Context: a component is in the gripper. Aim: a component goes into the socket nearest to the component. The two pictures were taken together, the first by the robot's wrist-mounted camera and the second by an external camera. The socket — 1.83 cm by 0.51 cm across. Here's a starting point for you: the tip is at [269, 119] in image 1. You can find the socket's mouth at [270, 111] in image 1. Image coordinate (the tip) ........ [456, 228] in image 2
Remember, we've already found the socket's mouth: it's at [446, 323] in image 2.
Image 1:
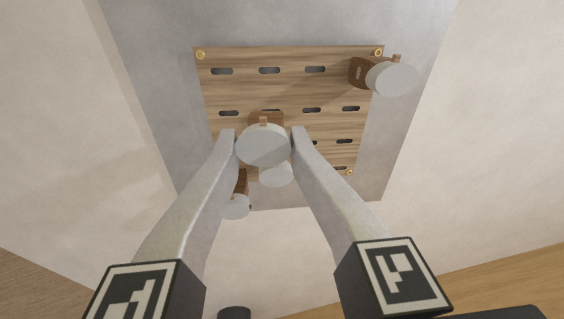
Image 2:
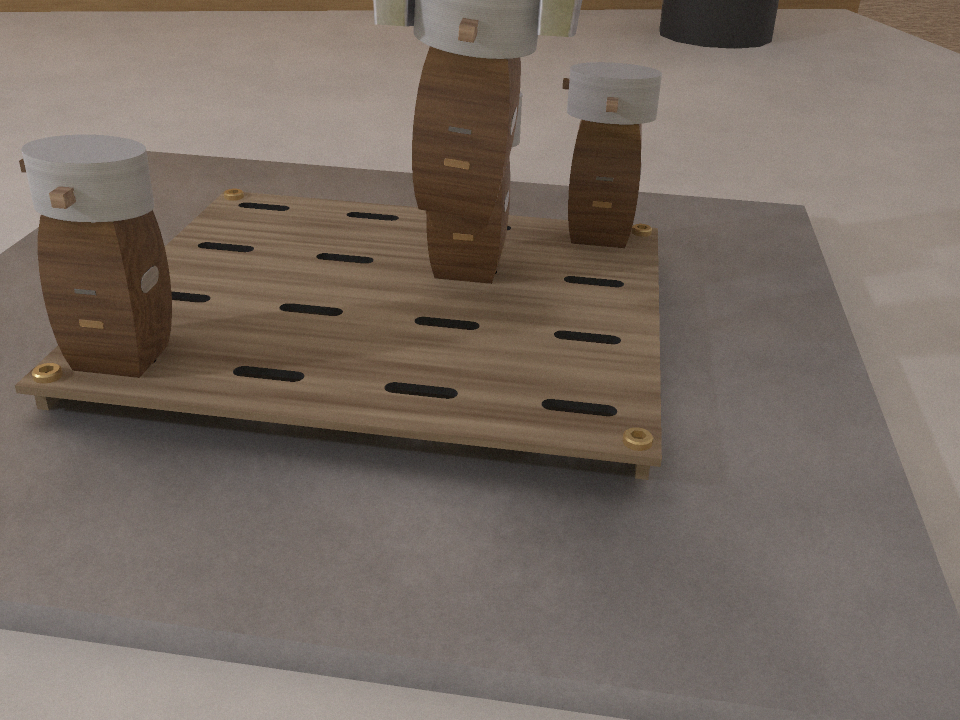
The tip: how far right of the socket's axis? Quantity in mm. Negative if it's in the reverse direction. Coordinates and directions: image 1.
-2

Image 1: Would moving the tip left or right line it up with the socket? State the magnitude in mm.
2 mm right

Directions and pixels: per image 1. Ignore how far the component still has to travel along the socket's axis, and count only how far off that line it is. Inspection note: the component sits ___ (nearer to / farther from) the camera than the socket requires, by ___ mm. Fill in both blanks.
Nearer to, 4 mm

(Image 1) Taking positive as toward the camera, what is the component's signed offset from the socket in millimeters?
+4 mm

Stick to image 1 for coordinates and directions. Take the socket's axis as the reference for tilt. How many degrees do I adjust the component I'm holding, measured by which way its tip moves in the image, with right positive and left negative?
-4°

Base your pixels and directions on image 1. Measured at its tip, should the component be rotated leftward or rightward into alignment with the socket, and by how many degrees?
Leftward, 4°

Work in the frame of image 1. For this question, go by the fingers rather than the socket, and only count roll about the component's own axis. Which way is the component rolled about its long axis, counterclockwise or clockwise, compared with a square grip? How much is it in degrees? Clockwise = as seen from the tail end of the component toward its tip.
0°

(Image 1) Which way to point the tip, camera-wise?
Toward the camera.
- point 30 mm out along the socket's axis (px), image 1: [272, 124]
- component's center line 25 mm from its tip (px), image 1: [267, 128]
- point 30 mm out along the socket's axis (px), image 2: [448, 222]
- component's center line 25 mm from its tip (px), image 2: [465, 140]
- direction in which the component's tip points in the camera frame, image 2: [-0.10, 0.77, 0.63]
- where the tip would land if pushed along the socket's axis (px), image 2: [454, 330]
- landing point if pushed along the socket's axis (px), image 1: [267, 107]

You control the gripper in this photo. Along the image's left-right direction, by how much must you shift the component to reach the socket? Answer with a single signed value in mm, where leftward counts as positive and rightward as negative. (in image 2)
+2 mm

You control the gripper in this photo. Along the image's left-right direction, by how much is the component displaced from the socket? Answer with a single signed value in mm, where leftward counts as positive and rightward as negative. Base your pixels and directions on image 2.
-2 mm
